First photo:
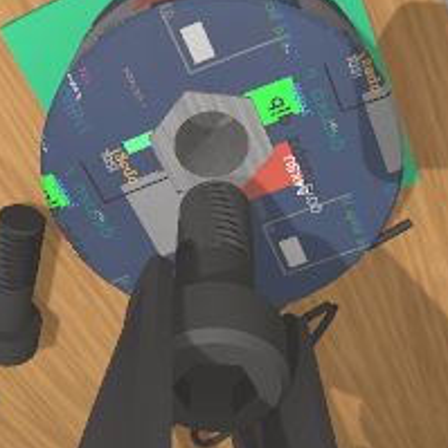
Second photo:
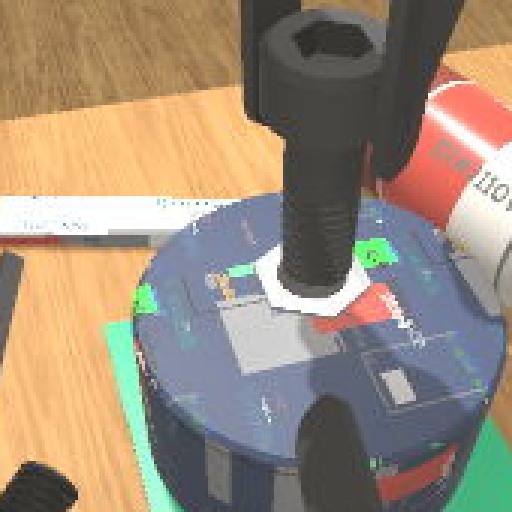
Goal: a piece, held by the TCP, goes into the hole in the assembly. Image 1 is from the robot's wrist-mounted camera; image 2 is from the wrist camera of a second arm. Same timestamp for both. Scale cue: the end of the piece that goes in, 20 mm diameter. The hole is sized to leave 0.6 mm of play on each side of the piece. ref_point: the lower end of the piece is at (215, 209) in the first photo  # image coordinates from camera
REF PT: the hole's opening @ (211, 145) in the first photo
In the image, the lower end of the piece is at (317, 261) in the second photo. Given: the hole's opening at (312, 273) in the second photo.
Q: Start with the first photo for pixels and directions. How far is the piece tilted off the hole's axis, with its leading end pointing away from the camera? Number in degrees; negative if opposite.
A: -2
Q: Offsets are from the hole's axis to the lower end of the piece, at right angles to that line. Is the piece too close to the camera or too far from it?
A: Too far
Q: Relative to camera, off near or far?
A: Far
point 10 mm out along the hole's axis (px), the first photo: (211, 161)
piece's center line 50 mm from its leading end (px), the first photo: (214, 337)
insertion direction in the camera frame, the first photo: [-0.14, -0.61, 0.78]
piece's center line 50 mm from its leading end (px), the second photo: (328, 104)
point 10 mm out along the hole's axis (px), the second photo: (314, 248)
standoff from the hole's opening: 15.9 mm
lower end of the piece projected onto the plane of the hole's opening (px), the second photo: (313, 302)
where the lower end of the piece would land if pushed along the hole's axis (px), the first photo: (214, 181)
